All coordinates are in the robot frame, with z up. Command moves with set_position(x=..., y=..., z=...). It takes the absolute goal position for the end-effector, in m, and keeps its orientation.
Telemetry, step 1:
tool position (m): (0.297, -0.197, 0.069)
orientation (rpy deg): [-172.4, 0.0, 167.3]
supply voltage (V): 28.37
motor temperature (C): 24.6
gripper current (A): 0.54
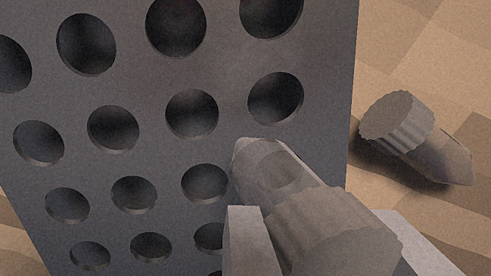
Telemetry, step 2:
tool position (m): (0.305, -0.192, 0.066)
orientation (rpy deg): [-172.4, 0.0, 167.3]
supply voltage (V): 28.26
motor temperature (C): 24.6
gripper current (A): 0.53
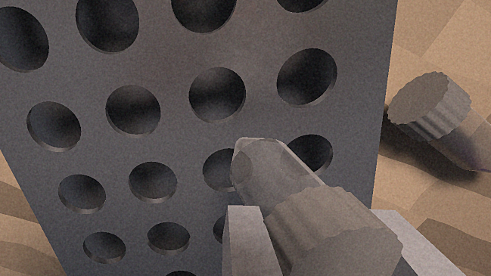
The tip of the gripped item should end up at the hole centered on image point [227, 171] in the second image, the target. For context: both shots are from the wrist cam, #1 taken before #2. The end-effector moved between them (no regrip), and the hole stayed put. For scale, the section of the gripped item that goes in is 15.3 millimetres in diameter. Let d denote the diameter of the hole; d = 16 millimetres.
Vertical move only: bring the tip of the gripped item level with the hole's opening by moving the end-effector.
set_position(x=0.305, y=-0.192, z=0.055)
